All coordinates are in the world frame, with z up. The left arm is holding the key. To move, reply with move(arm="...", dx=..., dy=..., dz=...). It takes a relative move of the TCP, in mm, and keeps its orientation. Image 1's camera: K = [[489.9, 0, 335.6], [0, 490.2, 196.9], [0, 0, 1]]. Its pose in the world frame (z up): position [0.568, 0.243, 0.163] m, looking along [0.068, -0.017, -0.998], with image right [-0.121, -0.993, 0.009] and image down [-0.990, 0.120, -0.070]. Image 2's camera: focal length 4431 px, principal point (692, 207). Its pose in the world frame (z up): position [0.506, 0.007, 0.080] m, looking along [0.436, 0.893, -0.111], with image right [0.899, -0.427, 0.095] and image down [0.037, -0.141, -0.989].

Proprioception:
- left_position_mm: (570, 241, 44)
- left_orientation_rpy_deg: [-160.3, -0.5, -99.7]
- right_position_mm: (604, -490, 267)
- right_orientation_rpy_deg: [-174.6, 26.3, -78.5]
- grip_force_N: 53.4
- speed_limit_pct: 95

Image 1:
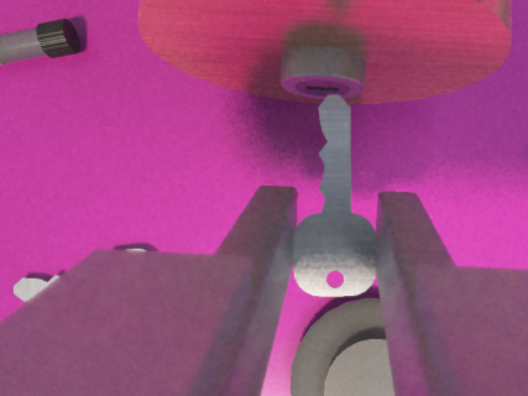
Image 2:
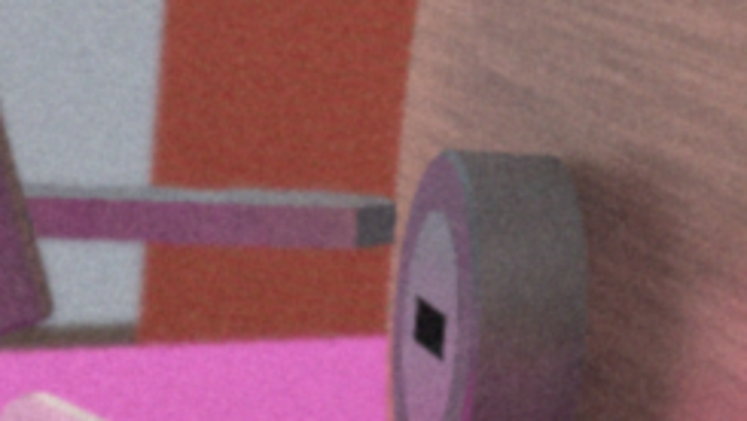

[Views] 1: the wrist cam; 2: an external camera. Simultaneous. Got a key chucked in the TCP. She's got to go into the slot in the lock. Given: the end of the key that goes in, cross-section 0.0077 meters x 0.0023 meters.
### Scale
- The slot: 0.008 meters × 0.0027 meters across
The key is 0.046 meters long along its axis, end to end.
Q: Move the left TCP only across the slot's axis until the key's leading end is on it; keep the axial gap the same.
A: move(arm="left", dx=0, dy=3, dz=-6)

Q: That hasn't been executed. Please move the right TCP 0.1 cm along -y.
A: move(arm="right", dx=0, dy=-1, dz=0)

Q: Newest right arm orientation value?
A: [-174.6, 26.3, -78.5]
